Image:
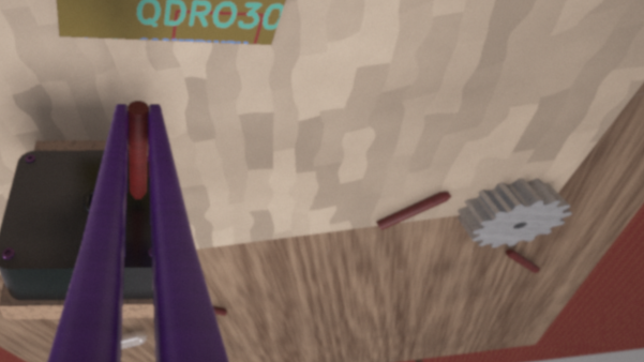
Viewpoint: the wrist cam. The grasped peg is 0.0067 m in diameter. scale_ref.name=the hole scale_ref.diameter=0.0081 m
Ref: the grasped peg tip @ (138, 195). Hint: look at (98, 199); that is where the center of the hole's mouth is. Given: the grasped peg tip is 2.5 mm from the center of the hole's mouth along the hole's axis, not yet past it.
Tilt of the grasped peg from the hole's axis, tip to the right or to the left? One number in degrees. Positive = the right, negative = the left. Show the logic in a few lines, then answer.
Tip at (138, 195)
30 mm back along its center line: (138, 143)
If it were straight, that would be at (139, 142)
The difference has a component of 1.0 px to the left
At about 2.9 px/mm, that's 1.0 / 2.9 = 0.3 mm
Its back end leans asin(0.3 / 30) = 1° that way, so its tip points to the right
Answer: 1
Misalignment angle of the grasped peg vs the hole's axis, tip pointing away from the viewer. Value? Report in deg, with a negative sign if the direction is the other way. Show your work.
If it were straight, the grasped peg would be seen about 36° from end-on
It's seen about 36° from end-on
Its back end leans 36 - 36 = 0°
Answer: 0
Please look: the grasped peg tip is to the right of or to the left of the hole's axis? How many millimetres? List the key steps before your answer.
Tip at (138, 195), hole at (98, 199)
Gap along the axis ≈ 2.5 mm
Pushed straight in, it lands at (138, 199)
Its miss has a component of 39.5 px to the right
Scale that way ≈ 2.52 px/mm
Offset = 39.5 / 2.52 = 15.7 mm
Answer: right, 15.7 mm
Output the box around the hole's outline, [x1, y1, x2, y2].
[88, 191, 108, 208]
